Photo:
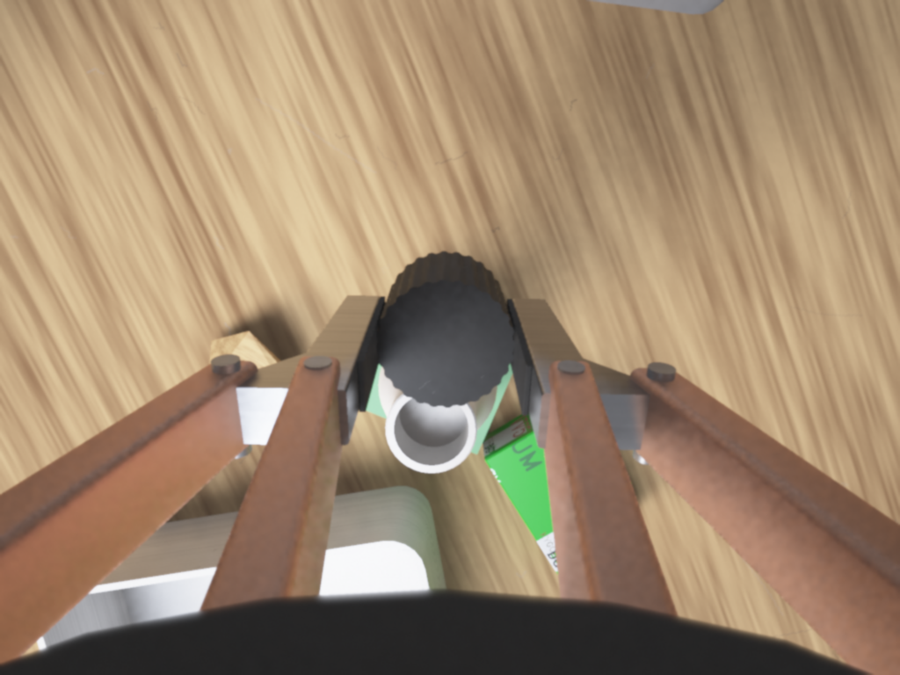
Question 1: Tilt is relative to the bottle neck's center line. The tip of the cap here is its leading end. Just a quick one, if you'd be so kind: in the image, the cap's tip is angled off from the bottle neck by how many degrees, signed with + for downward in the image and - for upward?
-14°
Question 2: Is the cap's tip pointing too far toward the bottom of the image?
No
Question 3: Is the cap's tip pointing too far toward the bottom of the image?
No
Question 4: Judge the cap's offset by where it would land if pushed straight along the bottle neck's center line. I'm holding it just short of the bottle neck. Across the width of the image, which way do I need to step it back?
To the left.
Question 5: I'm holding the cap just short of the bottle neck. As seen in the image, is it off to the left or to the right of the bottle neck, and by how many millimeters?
To the right, 4 mm
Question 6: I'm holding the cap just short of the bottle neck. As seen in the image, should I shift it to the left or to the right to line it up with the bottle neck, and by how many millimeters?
To the left, 4 mm
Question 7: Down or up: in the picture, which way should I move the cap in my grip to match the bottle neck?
down
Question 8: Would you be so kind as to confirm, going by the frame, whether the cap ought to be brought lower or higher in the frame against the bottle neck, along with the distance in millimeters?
Lower, 33 mm
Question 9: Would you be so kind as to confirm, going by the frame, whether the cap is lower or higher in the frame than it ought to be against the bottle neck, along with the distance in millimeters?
Higher, 33 mm
